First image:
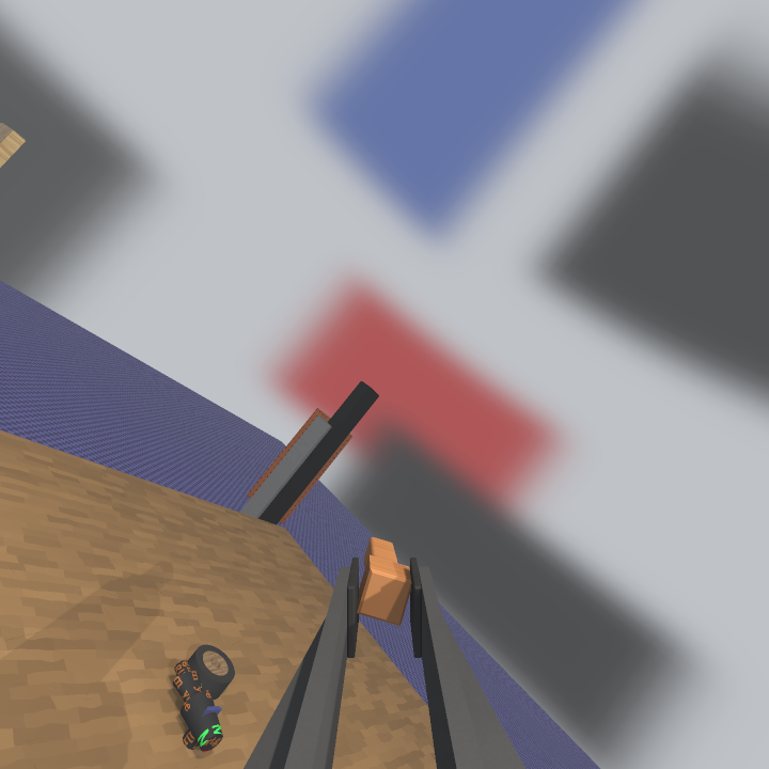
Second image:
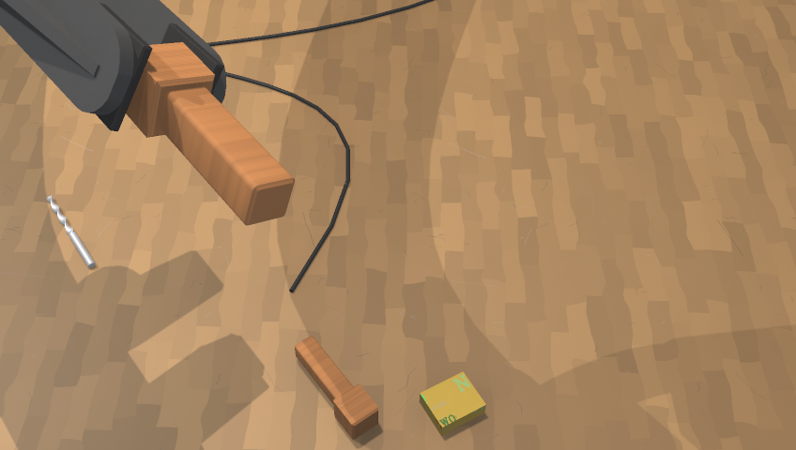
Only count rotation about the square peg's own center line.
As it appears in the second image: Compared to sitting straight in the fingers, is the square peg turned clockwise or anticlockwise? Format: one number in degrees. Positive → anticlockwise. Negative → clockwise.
17
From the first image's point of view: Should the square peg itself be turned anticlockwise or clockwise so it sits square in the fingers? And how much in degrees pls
anticlockwise, 17°
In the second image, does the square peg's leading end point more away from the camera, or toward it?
toward
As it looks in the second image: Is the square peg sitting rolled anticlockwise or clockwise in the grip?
anticlockwise
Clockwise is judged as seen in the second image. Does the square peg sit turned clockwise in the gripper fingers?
no
